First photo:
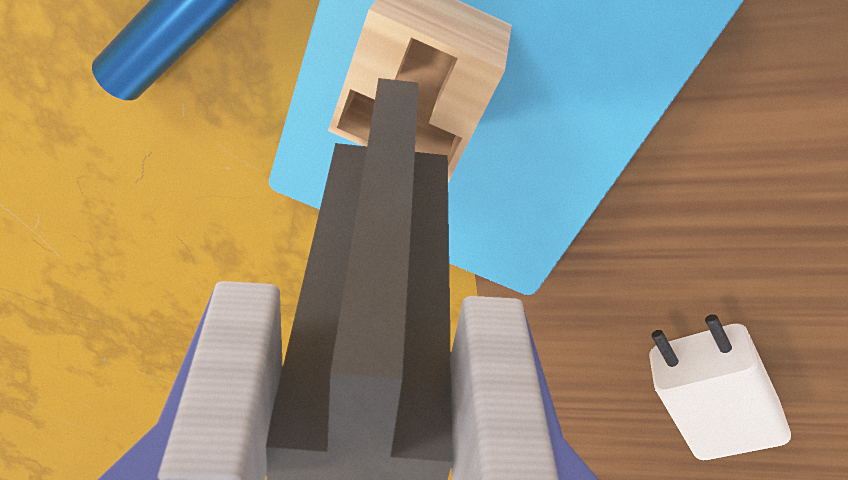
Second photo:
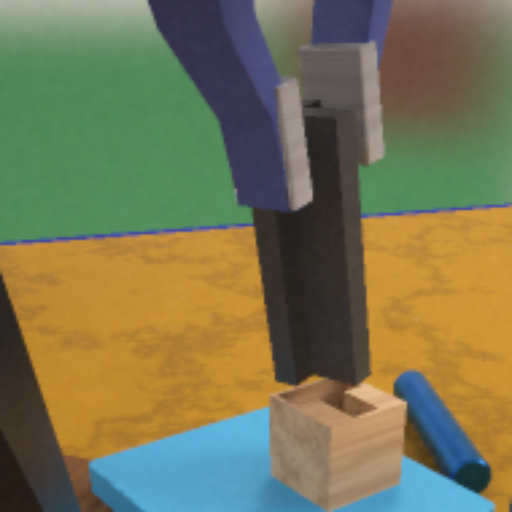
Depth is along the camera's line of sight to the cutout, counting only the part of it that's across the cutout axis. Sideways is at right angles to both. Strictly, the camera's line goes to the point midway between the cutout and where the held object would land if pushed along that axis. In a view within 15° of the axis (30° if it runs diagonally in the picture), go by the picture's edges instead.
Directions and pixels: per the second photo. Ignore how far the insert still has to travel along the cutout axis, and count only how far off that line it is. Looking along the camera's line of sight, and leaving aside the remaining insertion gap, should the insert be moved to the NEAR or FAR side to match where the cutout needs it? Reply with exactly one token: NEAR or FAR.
NEAR
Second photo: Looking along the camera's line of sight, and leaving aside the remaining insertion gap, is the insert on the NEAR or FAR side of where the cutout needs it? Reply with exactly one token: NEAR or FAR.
FAR
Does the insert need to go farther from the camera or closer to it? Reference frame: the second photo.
Closer to the camera, by 5 mm.
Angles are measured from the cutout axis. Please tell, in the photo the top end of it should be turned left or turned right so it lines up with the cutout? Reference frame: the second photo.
right
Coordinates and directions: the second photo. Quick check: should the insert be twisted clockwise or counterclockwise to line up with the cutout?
clockwise
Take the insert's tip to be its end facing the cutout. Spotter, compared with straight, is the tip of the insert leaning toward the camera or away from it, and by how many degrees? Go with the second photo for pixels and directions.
Away from the camera, 5.7°
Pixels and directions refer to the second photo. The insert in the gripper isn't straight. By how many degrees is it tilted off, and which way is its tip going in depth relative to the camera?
5.7°, tip away from the camera
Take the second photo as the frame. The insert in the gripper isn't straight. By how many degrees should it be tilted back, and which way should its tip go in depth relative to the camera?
5.7°, tip toward the camera
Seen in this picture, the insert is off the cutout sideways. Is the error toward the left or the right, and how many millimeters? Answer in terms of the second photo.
Toward the left, 3 mm
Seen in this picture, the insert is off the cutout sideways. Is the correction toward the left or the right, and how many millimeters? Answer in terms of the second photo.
Toward the right, 3 mm
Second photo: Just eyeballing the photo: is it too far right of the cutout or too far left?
It's too far left.
